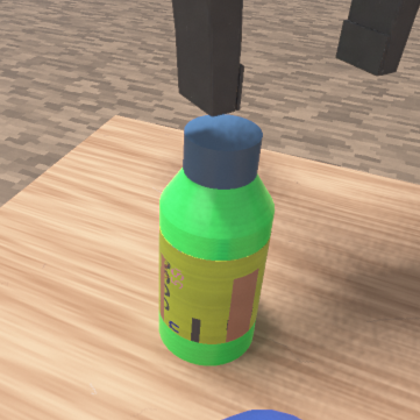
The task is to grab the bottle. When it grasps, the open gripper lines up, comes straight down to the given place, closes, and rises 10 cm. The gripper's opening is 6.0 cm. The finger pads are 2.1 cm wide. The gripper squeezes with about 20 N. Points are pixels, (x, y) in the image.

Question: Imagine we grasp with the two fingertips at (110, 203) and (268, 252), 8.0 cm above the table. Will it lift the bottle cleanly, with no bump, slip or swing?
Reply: No.
